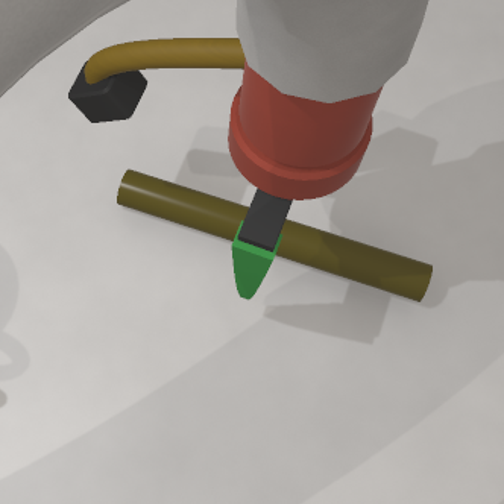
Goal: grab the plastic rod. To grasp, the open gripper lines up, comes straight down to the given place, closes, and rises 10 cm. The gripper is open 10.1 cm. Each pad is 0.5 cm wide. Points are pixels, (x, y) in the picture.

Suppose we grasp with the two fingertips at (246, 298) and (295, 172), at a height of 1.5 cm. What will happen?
It's held firmly, and lifts cleanly.
